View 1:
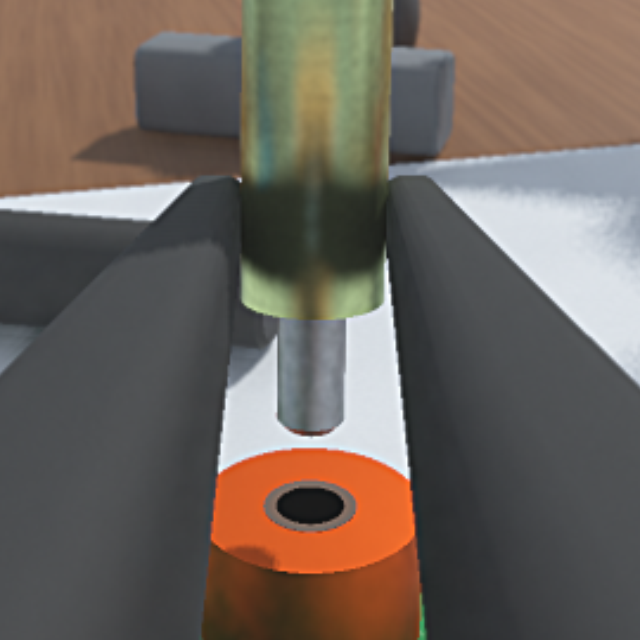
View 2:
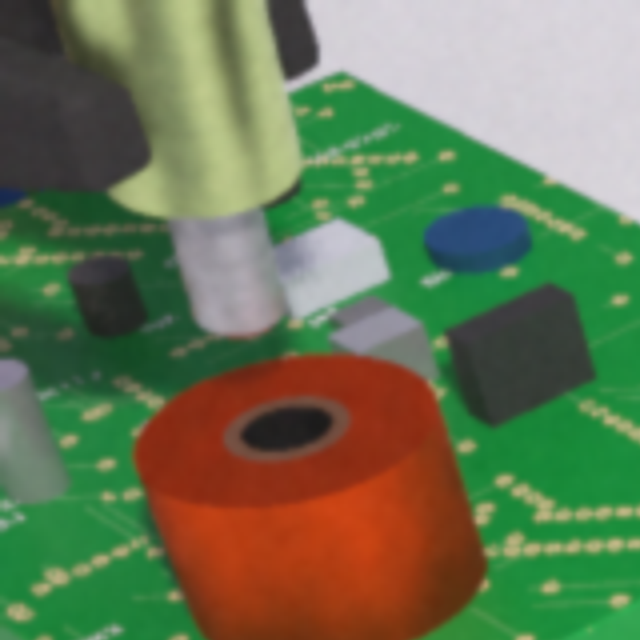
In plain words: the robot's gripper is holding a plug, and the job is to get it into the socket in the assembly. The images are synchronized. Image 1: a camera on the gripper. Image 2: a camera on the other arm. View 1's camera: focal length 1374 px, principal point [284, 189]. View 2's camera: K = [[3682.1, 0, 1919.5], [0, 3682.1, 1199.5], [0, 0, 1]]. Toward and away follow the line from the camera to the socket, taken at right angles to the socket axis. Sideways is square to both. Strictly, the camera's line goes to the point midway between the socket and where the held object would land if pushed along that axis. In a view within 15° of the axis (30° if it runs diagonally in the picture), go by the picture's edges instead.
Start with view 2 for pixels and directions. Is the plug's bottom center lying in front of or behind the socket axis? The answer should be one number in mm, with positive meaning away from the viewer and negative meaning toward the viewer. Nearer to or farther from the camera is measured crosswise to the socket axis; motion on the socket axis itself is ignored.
0.5
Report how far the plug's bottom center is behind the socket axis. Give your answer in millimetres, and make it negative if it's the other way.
0.5
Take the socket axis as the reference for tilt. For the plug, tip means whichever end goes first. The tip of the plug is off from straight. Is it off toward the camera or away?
away
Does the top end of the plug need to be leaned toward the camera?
No
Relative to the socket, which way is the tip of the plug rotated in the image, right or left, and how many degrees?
Left, 3.6 degrees
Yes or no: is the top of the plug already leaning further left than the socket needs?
no
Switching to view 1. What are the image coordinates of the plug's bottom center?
[310, 427]
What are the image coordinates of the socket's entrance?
[310, 505]
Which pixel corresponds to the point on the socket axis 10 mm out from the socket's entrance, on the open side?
[310, 398]
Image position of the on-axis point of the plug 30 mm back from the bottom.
[316, 58]
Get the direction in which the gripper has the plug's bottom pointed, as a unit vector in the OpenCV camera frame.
[-0.01, 0.97, 0.22]
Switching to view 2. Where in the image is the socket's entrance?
[287, 429]
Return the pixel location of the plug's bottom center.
[242, 320]
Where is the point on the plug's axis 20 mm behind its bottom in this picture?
[167, 33]
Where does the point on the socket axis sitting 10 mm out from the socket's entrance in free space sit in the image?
[239, 290]
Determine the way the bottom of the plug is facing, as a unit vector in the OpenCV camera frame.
[-0.11, 0.68, 0.73]
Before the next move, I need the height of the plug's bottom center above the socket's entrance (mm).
7.7 mm
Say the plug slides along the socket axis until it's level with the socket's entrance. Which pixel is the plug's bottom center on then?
[279, 427]
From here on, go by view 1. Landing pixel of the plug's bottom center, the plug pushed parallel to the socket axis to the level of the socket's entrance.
[310, 509]
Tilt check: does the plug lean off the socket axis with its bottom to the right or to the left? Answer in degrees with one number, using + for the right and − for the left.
-0.8
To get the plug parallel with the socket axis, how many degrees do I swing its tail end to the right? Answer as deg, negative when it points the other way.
-0.8
